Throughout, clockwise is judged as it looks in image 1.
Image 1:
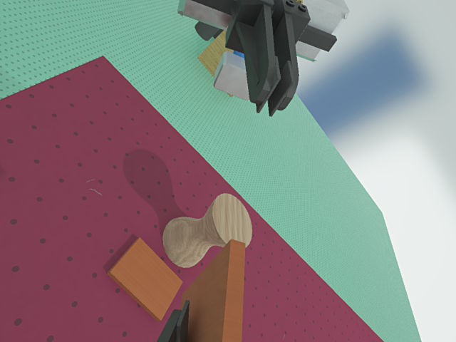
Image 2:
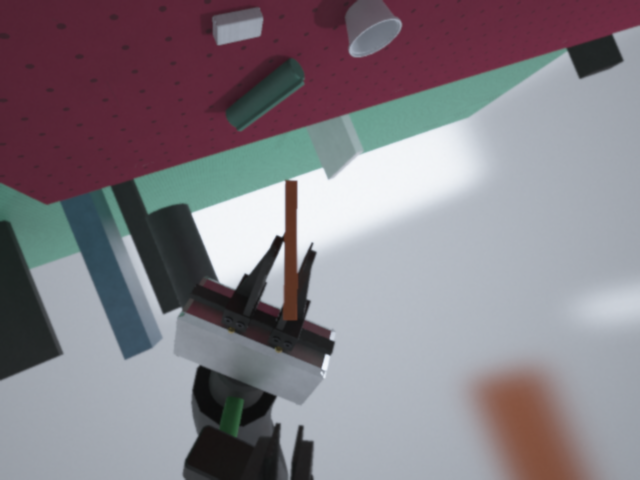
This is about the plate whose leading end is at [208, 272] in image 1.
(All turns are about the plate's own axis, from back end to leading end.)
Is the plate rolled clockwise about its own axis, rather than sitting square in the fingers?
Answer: Yes

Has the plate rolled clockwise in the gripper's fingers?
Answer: Yes
